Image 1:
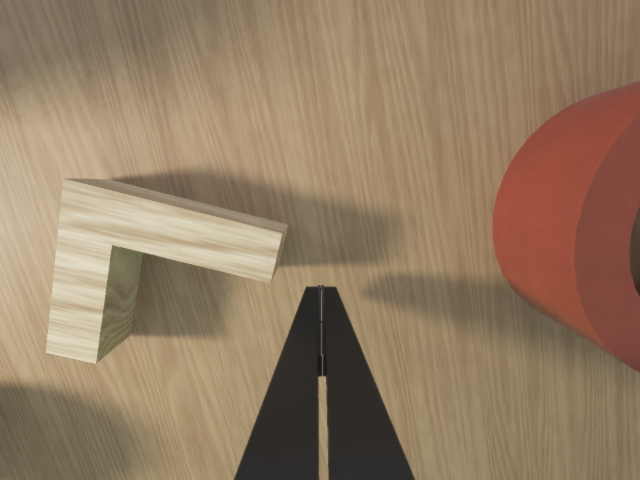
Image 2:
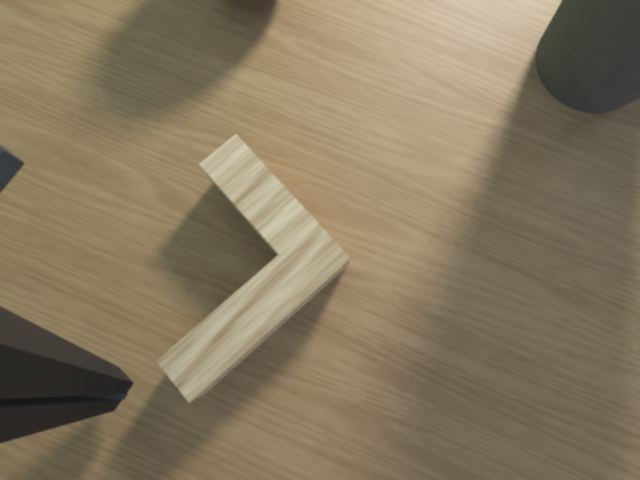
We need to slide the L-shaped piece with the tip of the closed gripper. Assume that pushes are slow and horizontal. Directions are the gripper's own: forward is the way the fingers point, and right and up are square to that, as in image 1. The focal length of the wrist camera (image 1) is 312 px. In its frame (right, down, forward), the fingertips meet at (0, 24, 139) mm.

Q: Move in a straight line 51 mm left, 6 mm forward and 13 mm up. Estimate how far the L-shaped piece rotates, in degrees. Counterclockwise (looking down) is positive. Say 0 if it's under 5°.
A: 0
